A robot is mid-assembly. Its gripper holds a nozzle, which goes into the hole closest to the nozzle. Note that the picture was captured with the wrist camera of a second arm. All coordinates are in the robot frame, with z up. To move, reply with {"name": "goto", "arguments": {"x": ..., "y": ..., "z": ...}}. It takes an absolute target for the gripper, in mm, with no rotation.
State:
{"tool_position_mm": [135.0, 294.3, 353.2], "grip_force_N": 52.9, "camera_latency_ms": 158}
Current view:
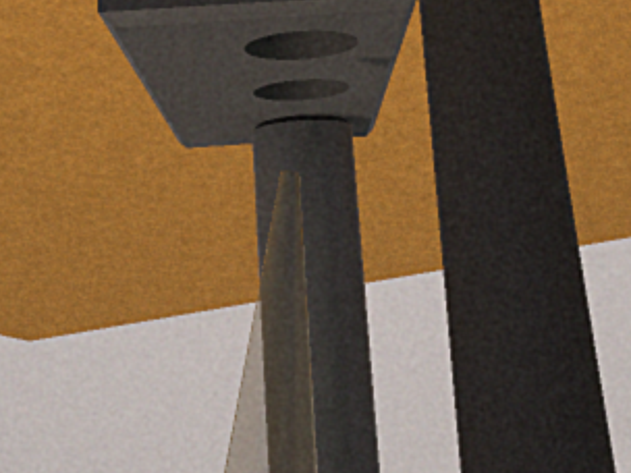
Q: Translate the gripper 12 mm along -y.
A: {"name": "goto", "arguments": {"x": 135.0, "y": 282.3, "z": 353.2}}
